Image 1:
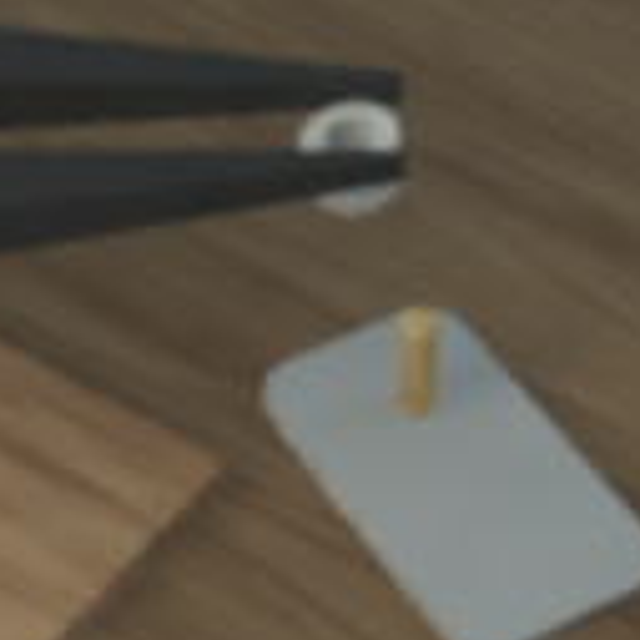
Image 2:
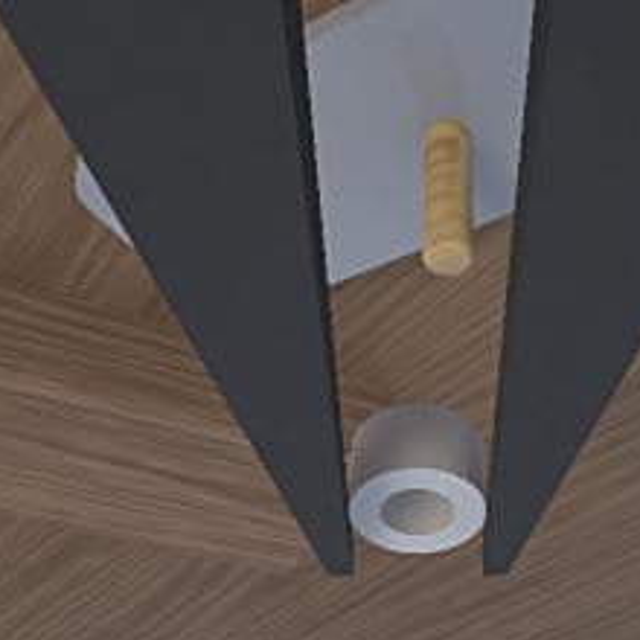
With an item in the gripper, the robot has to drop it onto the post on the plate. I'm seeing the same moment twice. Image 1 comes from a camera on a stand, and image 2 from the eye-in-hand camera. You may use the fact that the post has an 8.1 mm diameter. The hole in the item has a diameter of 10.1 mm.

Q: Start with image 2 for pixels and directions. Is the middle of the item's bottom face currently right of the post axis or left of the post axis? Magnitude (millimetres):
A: left, 4.7 mm
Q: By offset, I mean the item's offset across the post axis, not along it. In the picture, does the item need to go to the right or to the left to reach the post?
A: It needs to go to the right.
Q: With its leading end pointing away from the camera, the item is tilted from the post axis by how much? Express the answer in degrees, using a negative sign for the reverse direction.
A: 10
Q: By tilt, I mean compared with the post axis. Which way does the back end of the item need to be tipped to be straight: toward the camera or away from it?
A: The back end needs to be tipped away from the camera.
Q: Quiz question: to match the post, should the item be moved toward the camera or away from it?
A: Away from it
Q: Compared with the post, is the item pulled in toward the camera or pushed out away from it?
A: Pulled in
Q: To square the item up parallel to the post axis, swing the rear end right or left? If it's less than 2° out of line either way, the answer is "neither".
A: neither
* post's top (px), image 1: (419, 320)
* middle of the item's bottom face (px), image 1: (358, 181)
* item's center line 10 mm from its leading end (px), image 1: (349, 140)
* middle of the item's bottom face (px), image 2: (417, 448)
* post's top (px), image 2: (448, 261)
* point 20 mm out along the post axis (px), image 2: (449, 369)
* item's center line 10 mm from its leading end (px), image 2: (417, 506)
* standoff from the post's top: 41.5 mm
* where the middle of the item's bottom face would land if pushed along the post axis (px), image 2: (418, 203)
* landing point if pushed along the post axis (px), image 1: (355, 337)
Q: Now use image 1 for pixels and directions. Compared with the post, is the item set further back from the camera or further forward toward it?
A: Further forward
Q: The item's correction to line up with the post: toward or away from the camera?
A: Away
